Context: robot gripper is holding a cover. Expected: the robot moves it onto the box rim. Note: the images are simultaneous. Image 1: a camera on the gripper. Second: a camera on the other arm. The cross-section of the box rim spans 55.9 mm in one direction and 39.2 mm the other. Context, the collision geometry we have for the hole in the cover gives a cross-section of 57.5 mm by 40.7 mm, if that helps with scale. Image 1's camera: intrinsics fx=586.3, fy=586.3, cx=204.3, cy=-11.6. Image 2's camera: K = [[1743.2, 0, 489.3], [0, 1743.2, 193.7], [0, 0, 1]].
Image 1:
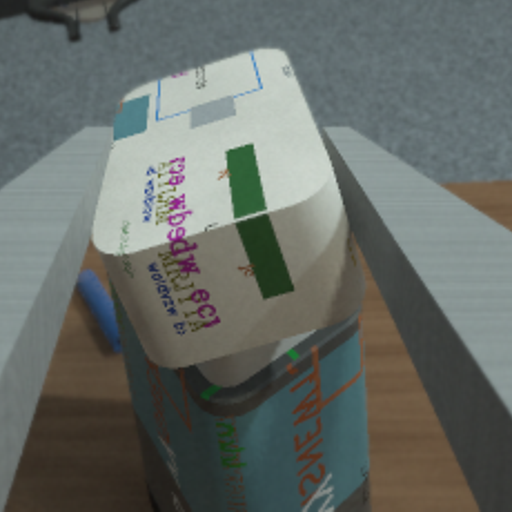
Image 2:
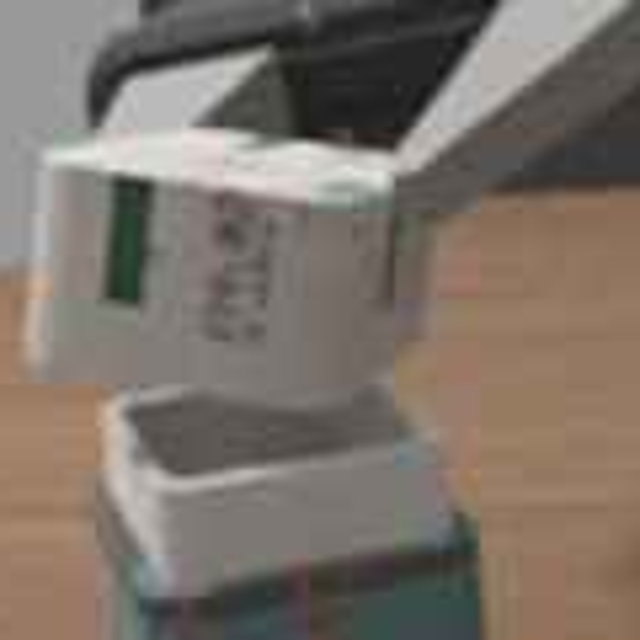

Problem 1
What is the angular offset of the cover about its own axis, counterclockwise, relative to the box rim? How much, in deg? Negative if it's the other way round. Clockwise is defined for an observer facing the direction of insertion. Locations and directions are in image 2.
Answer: -31
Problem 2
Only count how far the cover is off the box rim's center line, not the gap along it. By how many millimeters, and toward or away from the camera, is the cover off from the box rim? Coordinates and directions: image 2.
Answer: 11.7 mm away from the camera.
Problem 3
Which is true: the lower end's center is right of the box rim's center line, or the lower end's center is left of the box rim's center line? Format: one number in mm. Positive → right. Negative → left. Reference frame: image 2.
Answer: -2.0
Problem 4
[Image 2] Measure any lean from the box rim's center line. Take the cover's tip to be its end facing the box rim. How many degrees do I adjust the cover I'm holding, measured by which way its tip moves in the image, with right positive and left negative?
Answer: 12°
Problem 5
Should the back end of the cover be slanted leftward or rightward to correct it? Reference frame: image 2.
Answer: It should be slanted leftward.
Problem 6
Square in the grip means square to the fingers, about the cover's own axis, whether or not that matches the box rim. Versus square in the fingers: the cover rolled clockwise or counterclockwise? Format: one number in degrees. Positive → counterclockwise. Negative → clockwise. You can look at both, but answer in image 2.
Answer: 2
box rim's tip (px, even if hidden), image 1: (217, 232)
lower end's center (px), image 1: (241, 228)
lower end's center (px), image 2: (240, 346)
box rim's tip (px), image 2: (262, 420)
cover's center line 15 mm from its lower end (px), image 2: (251, 246)
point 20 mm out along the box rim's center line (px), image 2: (247, 281)
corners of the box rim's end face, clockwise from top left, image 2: (96, 402), (344, 363), (456, 441), (154, 494)
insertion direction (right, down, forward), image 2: [0.08, 0.99, 0.12]
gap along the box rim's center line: 8.5 mm
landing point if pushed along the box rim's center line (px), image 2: (246, 403)
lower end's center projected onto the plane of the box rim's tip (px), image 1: (244, 259)
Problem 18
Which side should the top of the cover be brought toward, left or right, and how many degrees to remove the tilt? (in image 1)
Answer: Right, 12°
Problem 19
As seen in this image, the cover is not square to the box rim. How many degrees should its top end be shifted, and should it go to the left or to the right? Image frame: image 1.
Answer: 12 degrees, to the right
